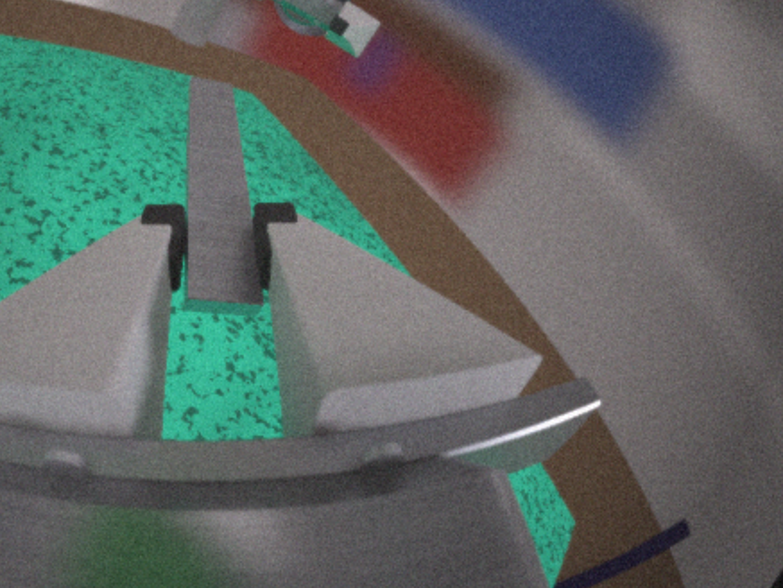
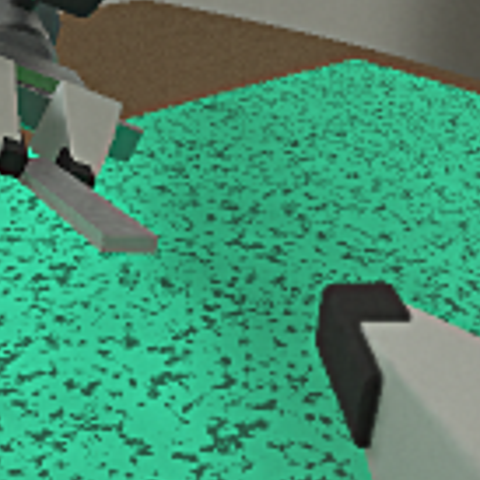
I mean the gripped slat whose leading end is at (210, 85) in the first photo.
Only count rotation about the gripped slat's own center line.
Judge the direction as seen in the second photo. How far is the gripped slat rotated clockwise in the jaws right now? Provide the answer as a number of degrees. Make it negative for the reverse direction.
-14.3
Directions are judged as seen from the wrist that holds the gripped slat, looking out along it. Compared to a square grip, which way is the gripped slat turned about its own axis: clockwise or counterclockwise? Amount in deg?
Clockwise, 14.3°
